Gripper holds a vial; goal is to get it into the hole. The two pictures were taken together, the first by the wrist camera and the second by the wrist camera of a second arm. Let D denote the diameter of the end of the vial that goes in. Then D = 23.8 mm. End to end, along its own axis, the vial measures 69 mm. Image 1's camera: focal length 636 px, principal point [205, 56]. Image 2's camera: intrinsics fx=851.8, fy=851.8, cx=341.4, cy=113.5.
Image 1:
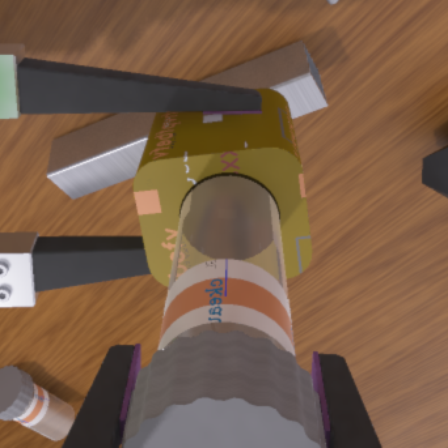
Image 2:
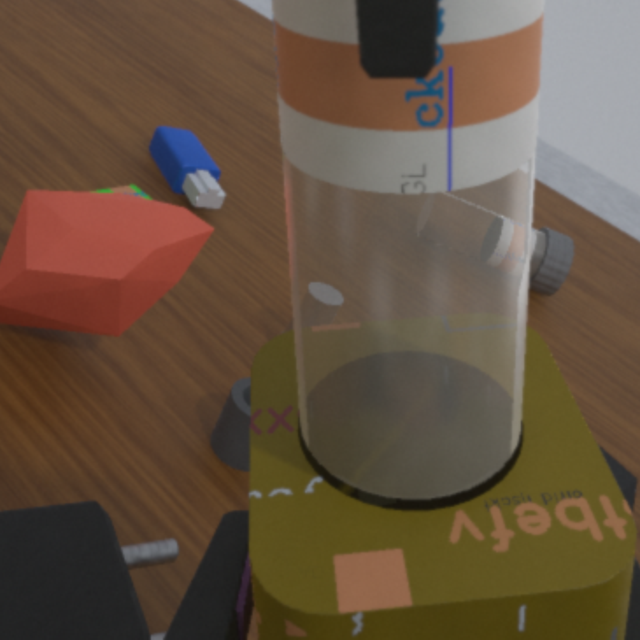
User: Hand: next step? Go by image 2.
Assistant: It's lined up and straight, so slide it straight in.
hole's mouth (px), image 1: [229, 217]
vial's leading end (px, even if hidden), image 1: [229, 218]
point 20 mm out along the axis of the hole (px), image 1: [228, 268]
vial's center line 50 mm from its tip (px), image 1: [225, 378]
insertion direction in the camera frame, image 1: [0.05, -0.29, 0.96]
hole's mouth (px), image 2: [409, 421]
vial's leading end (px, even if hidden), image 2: [409, 420]
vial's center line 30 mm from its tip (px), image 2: [407, 172]
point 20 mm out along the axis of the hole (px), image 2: [408, 263]
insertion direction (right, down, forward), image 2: [0.04, 0.93, 0.37]
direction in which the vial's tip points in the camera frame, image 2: [0.04, 0.93, 0.37]
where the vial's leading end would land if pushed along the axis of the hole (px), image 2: [409, 421]
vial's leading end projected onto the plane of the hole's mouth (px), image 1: [229, 217]
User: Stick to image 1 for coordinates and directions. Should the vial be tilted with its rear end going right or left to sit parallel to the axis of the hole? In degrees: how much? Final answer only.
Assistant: 0°
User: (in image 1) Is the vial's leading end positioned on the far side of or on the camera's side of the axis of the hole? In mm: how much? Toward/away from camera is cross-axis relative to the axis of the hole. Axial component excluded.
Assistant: 0 mm
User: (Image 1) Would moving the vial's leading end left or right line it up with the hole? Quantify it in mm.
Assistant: 0 mm
